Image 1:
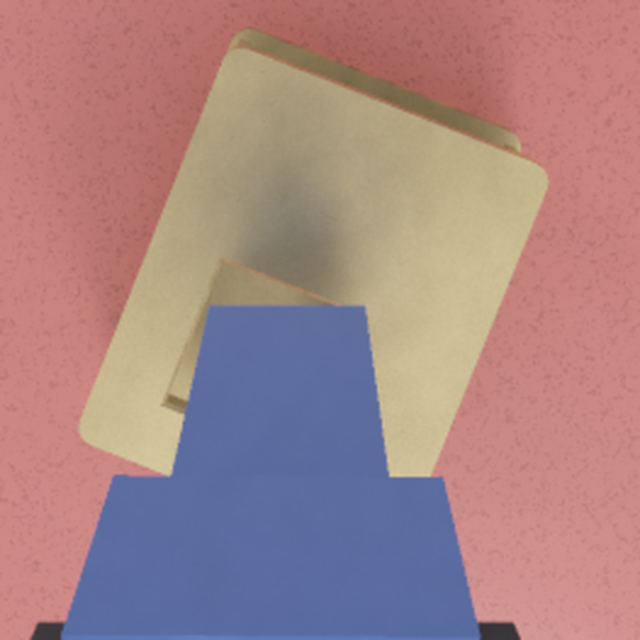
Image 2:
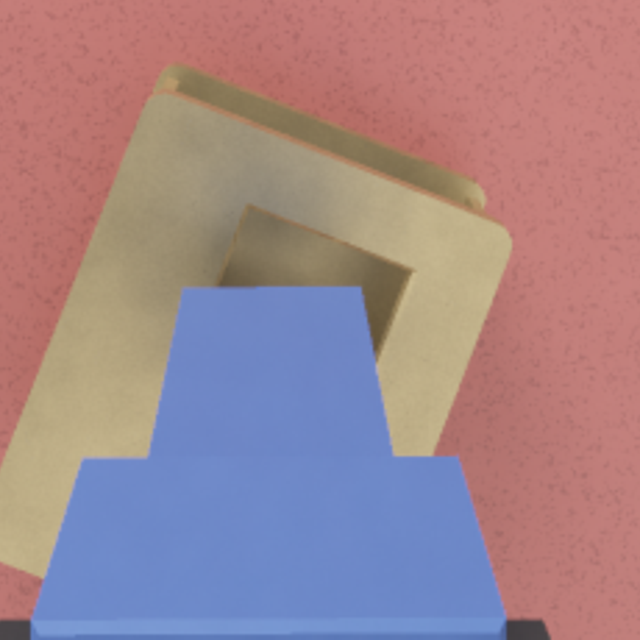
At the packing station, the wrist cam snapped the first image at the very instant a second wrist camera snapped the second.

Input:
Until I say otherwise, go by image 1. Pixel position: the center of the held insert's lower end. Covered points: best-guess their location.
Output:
[287, 382]
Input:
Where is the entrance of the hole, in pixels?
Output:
[265, 361]
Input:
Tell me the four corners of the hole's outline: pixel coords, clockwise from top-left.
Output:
[222, 261], [365, 318], [308, 460], [165, 403]
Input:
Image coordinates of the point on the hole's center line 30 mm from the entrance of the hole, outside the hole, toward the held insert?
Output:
[261, 414]
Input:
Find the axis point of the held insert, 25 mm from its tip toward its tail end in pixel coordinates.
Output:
[285, 431]
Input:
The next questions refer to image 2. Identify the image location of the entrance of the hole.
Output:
[298, 323]
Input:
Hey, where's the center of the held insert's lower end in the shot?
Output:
[271, 377]
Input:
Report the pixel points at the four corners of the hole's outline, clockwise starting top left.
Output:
[249, 208], [412, 273], [348, 439], [184, 374]
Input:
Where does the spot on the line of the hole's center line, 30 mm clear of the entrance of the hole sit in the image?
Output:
[301, 377]
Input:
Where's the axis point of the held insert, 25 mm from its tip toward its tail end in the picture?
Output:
[271, 429]
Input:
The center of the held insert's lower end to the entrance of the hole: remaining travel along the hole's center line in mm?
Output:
21 mm
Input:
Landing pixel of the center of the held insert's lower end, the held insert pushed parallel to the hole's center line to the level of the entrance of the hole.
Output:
[272, 340]
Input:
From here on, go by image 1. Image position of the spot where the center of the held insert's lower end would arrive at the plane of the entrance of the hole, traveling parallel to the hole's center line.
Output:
[288, 347]
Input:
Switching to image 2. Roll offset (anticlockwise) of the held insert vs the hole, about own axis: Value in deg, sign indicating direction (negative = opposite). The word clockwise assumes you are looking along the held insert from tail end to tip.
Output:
+21.6
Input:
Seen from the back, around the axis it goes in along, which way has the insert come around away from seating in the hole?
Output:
Counterclockwise
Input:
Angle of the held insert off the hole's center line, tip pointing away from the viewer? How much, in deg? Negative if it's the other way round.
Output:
0.0
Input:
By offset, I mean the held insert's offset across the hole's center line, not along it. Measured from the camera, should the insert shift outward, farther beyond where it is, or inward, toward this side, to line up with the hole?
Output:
Inward
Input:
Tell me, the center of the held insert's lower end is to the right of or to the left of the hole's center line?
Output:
left
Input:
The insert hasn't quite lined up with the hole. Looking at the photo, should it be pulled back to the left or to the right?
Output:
It should be pulled back to the right.
